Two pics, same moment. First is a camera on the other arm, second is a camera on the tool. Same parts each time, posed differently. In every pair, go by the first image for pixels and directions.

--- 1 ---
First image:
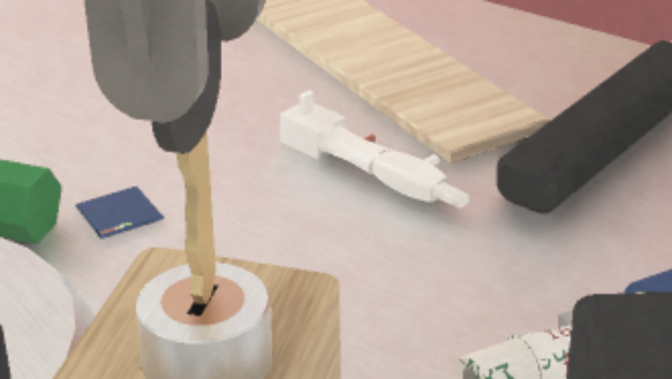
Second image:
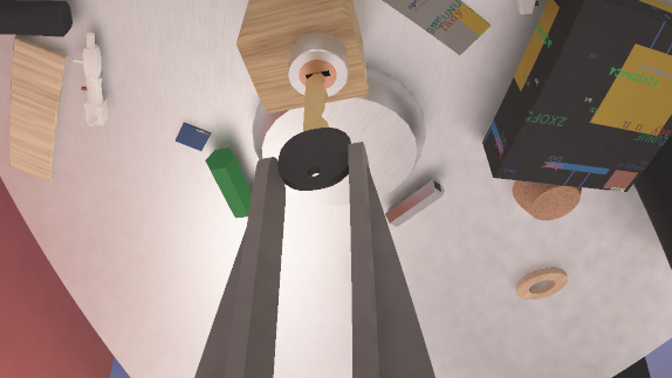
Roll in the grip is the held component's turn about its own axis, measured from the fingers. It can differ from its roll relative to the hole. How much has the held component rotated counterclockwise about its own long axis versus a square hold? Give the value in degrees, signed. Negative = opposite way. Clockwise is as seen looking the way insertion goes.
0
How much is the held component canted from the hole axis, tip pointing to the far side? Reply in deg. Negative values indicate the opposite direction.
0
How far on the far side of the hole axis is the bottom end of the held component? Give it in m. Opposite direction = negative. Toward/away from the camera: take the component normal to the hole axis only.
0.000
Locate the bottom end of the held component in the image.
(202, 299)
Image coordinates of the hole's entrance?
(202, 299)
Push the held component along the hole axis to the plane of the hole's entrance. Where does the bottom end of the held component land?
(202, 299)

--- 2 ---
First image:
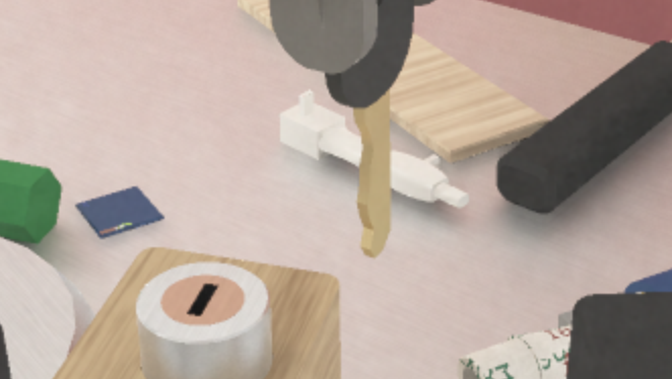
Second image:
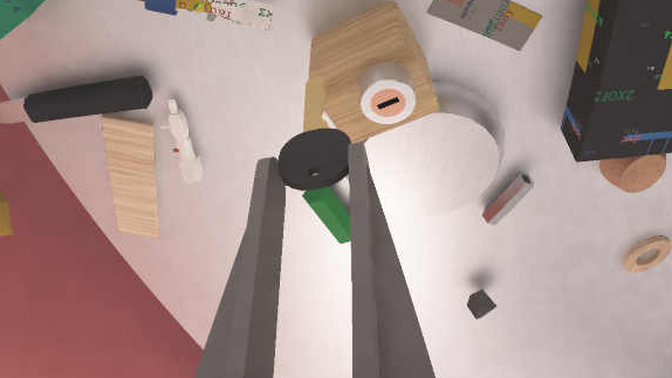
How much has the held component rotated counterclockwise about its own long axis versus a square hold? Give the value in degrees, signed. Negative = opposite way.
0
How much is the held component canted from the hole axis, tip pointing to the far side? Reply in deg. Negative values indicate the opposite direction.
+1
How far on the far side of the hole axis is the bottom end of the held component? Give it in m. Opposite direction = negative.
+0.009
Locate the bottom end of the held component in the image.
(373, 253)
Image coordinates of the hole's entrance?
(202, 299)
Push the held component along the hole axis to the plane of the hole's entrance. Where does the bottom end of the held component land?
(373, 263)

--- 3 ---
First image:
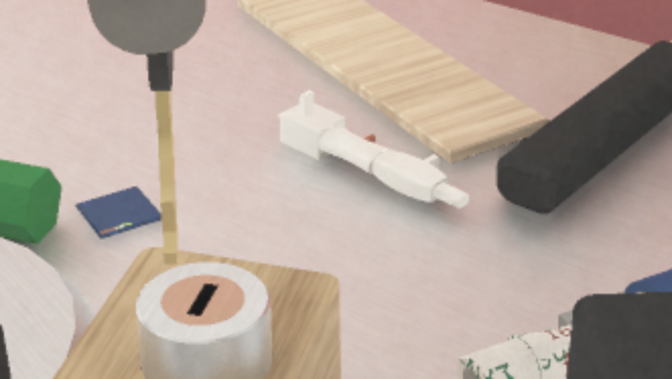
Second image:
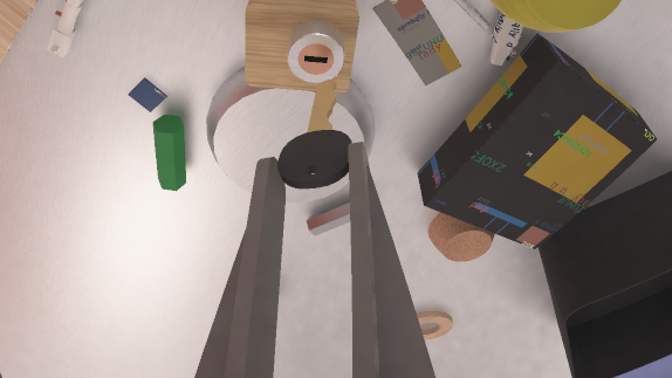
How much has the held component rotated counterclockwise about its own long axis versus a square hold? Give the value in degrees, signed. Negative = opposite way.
0
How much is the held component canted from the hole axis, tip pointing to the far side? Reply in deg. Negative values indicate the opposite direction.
-6
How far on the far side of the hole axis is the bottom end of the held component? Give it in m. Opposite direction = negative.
-0.004
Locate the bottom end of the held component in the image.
(171, 260)
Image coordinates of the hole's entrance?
(202, 299)
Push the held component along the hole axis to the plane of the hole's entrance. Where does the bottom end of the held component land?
(175, 316)

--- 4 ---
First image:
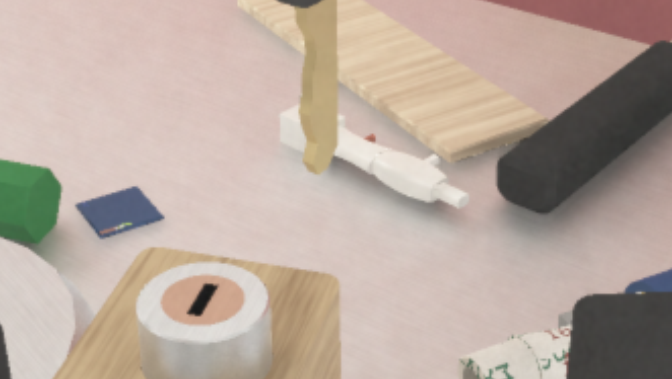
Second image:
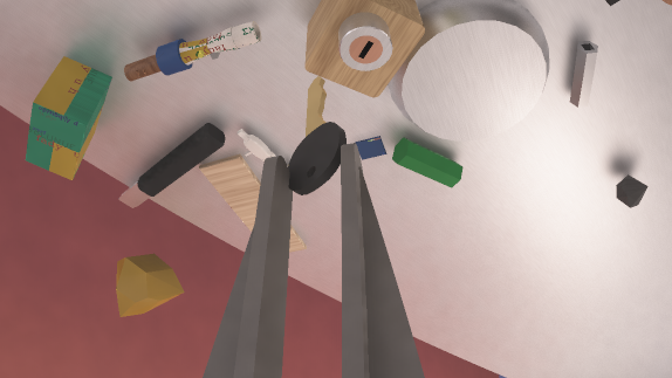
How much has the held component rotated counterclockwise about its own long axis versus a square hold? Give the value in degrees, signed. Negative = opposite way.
+32
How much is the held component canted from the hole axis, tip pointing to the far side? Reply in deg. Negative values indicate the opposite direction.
+2
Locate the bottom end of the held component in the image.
(318, 169)
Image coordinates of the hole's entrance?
(202, 299)
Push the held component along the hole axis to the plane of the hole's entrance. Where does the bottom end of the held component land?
(321, 295)
